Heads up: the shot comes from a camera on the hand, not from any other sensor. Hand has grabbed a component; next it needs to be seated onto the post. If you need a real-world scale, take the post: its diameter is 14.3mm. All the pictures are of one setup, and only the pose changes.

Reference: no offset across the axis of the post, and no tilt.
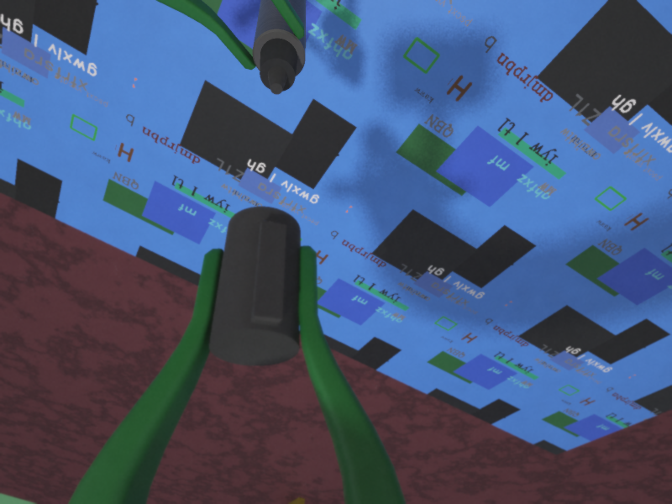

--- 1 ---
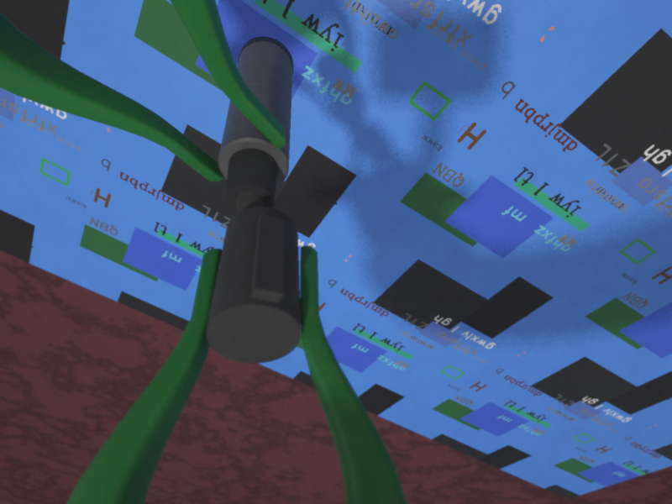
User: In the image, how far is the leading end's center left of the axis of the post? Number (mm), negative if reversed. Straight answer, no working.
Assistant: -4.2
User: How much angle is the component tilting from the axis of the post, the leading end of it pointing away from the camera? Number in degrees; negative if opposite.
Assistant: 13
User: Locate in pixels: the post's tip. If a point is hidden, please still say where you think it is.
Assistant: [246, 225]
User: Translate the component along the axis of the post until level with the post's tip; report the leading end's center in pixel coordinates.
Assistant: [263, 227]

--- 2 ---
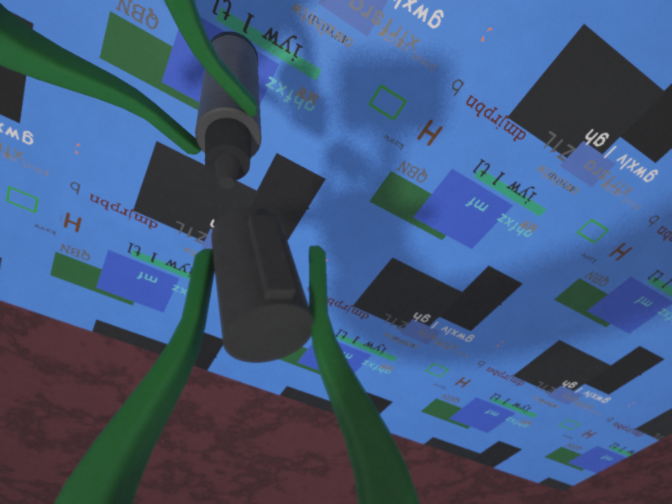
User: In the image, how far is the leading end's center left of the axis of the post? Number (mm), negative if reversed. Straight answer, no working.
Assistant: -5.8
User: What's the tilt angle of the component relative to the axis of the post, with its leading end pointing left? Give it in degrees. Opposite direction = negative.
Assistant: 7
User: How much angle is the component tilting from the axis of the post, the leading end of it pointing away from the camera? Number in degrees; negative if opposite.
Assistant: 7
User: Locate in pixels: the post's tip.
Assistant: [226, 182]
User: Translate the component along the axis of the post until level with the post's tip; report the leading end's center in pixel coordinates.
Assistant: [247, 188]
